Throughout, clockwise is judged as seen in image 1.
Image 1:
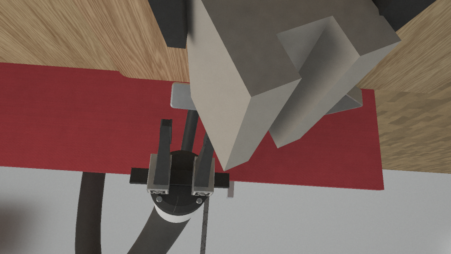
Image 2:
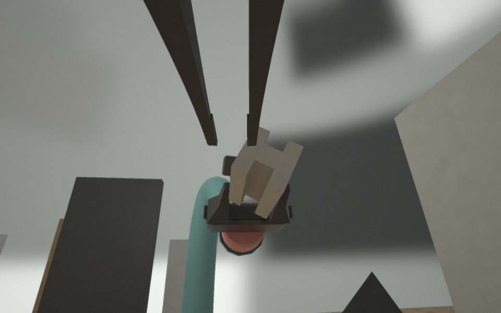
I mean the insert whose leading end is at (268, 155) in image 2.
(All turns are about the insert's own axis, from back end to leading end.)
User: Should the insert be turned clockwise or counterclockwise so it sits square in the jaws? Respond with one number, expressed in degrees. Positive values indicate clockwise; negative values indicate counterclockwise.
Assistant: 27
